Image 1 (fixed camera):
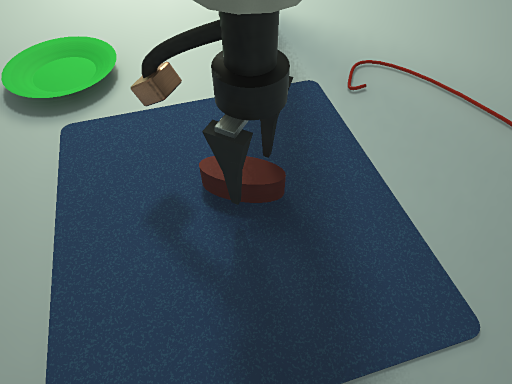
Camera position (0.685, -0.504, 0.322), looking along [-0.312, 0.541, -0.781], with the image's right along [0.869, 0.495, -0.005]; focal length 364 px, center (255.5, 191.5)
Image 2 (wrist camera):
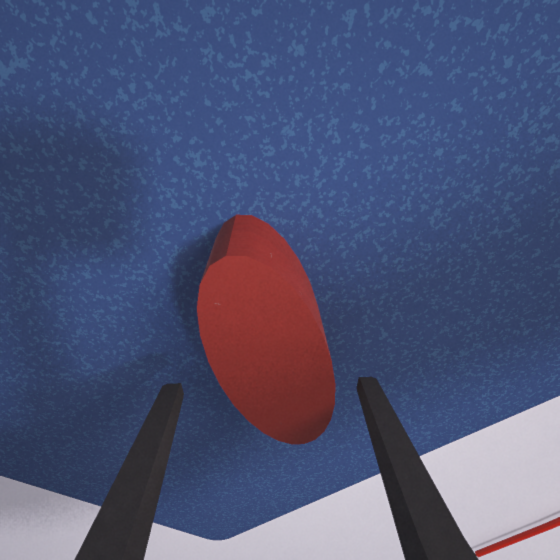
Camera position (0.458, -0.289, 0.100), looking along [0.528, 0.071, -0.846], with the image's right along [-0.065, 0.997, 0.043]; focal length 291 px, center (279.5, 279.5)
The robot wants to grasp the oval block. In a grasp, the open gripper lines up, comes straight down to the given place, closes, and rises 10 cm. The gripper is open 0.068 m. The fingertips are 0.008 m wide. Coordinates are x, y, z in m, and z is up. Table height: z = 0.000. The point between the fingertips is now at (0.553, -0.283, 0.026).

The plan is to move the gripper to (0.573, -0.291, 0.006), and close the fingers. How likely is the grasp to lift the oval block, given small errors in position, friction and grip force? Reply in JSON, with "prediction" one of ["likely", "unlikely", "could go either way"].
{"prediction": "could go either way"}
